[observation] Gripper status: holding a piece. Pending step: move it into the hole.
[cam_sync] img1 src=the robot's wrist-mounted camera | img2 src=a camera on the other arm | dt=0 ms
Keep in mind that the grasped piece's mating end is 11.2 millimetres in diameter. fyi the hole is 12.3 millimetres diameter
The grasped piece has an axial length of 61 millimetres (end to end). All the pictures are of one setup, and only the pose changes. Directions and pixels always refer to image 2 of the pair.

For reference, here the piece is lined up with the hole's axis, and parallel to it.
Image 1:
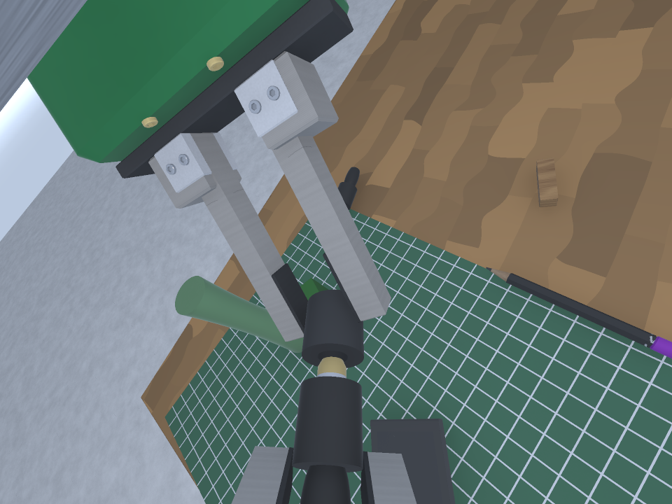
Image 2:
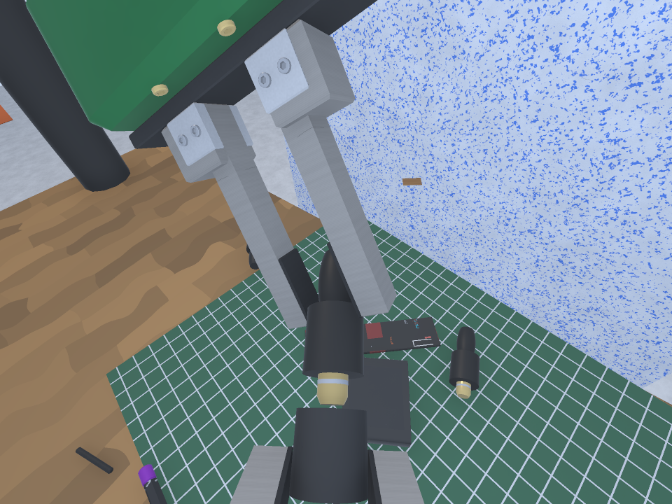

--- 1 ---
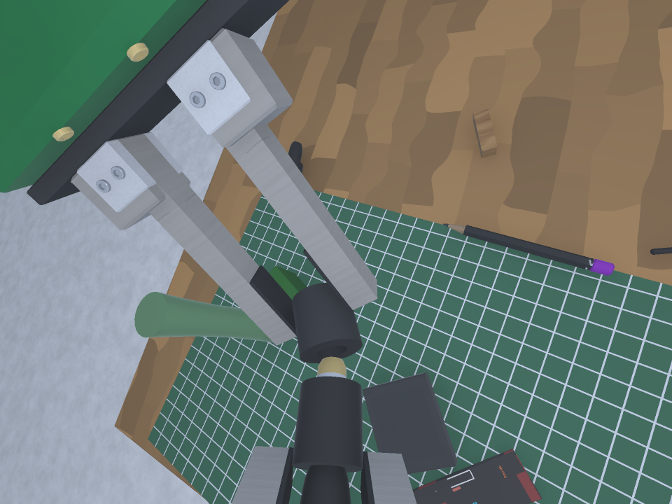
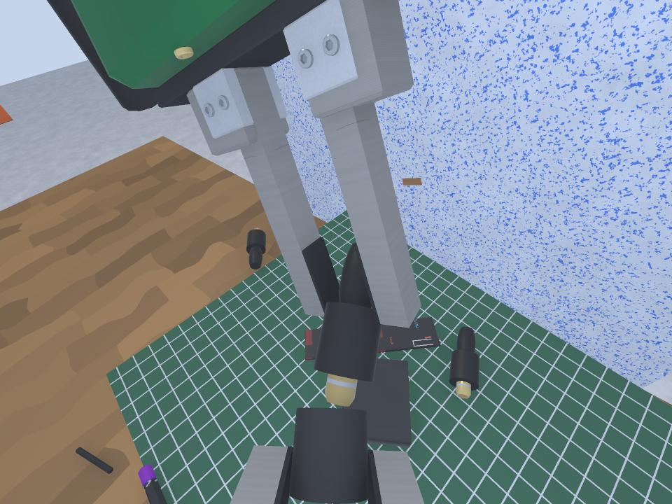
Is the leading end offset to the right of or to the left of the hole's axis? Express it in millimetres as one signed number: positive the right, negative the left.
2.2
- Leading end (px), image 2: [338, 403]

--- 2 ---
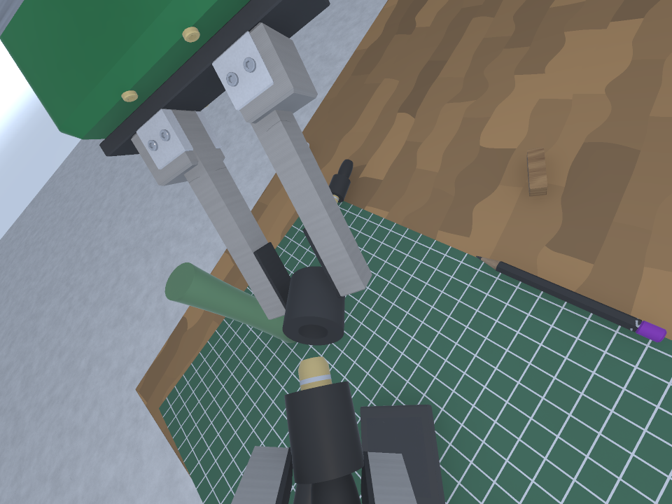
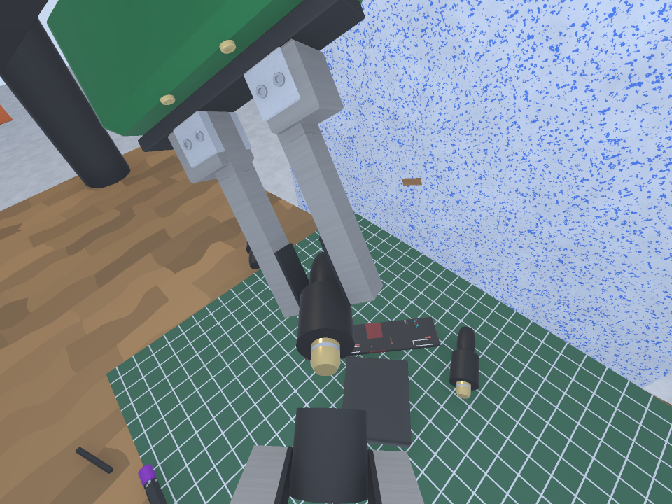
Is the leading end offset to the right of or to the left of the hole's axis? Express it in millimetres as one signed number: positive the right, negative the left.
-2.9
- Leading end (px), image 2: [325, 370]

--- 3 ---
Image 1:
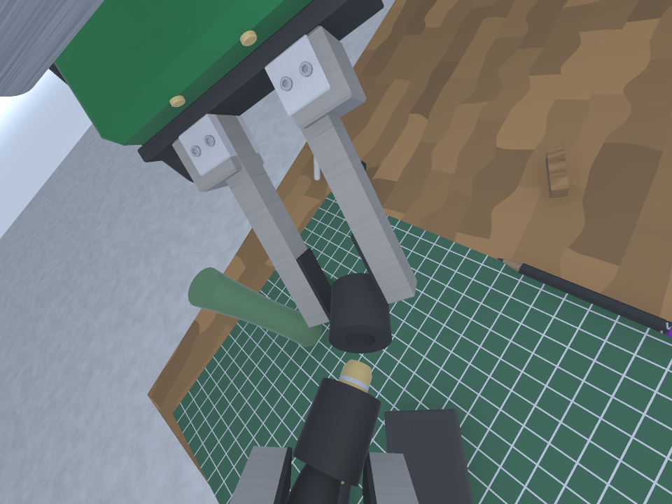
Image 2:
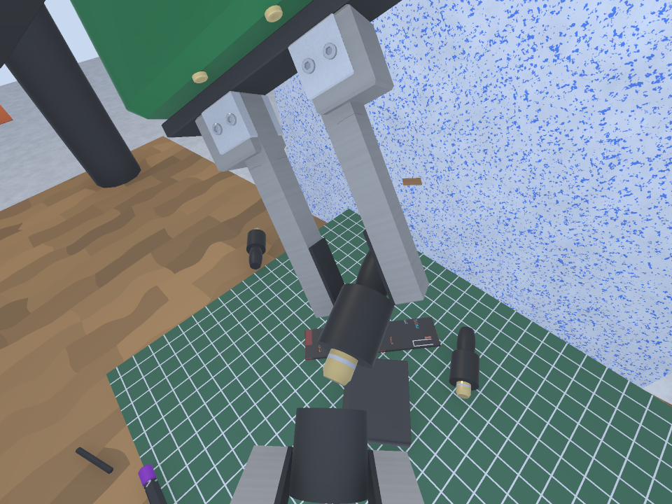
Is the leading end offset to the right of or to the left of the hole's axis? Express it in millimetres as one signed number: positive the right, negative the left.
0.4
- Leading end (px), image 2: [333, 380]

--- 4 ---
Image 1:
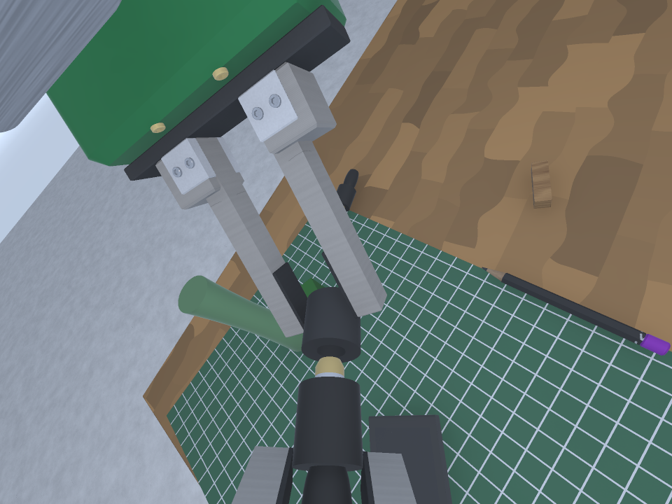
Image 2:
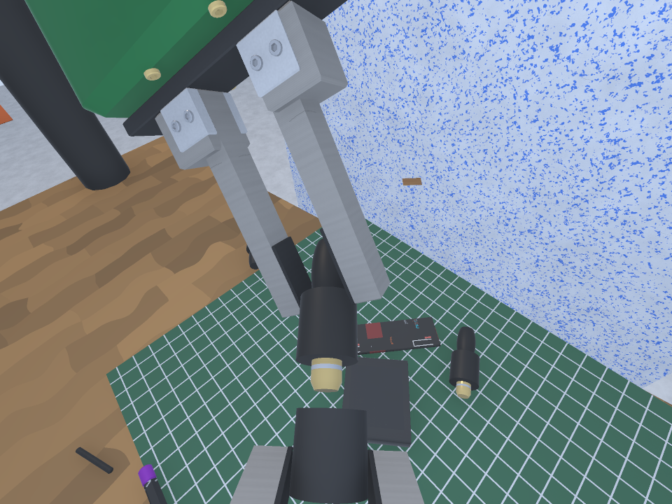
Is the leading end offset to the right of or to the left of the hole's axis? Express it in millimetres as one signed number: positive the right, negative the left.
-2.3
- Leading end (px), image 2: [326, 390]
